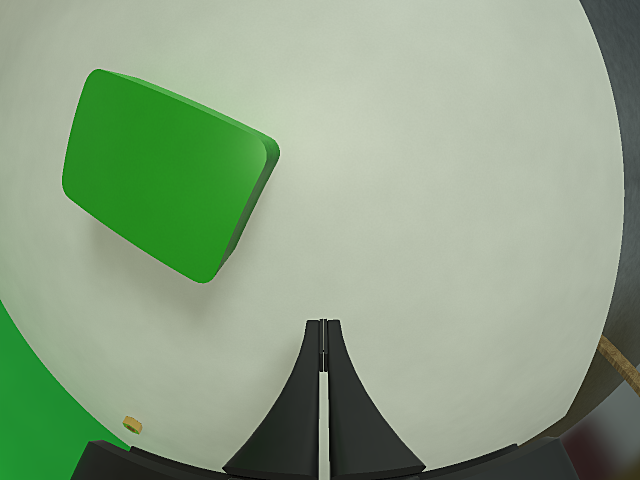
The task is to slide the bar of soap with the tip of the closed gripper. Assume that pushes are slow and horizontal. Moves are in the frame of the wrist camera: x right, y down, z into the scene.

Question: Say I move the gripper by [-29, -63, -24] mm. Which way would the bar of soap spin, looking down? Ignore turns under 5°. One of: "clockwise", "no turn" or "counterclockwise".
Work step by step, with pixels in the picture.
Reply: The push goes from [323, 328] to [239, 165].
In the picture, it goes mostly up.
The center of mass is at [154, 165].
The push's line passes right of the center of mass.
Pushing up, right of the center of mass, turns it counterclockwise.
Answer: counterclockwise
